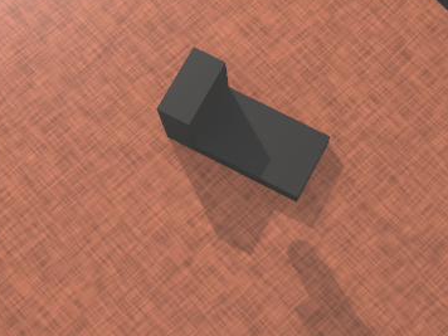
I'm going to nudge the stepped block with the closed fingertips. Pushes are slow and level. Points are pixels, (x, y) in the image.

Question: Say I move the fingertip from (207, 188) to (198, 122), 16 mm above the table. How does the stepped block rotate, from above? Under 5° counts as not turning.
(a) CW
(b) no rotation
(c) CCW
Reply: a
